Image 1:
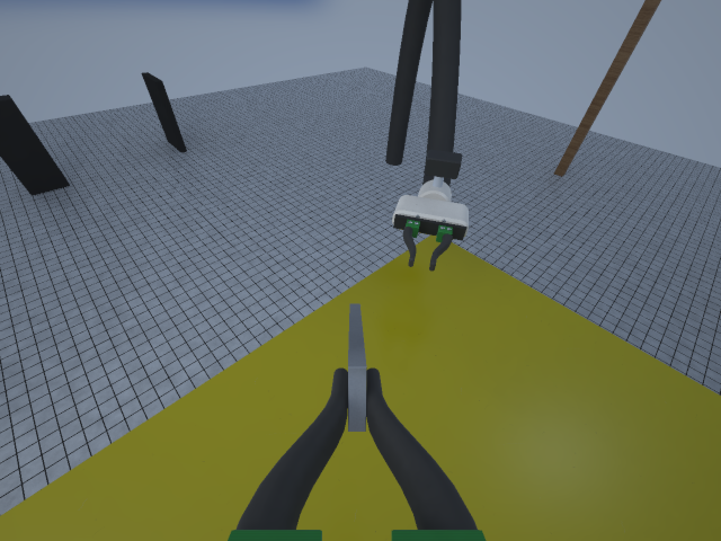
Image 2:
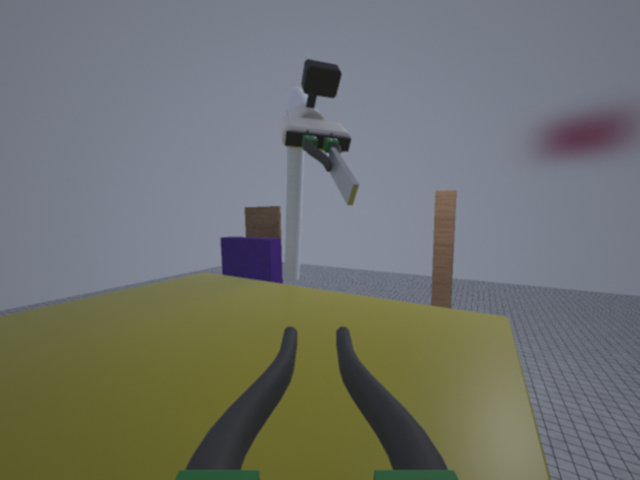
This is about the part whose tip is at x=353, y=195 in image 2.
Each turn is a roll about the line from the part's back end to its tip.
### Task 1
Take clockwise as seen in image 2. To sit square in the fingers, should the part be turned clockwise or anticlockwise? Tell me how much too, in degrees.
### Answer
0 degrees
